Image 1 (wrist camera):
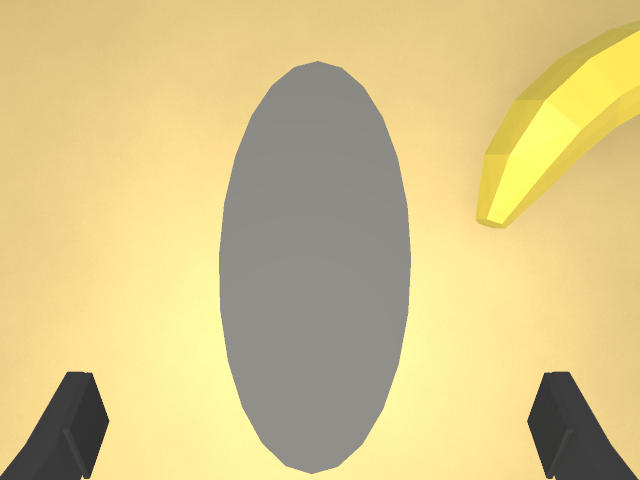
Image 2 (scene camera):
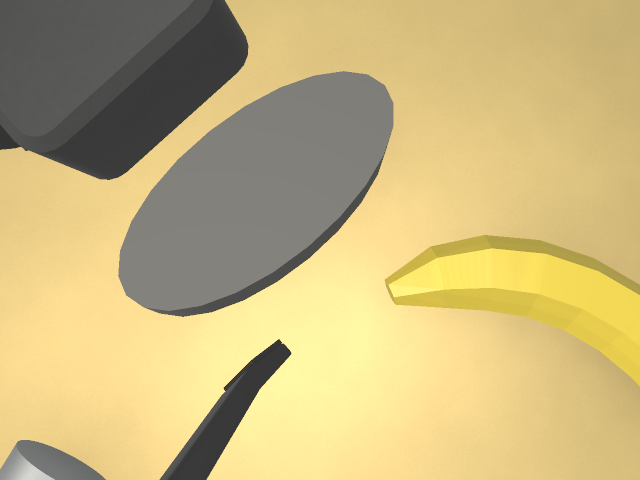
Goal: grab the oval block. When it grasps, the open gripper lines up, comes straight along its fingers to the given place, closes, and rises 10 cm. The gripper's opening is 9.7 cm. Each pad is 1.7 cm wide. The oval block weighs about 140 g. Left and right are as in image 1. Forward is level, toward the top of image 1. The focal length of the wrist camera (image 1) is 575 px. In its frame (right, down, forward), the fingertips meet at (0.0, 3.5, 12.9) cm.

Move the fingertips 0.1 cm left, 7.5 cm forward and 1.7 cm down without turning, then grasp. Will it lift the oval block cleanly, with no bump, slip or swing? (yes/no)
no
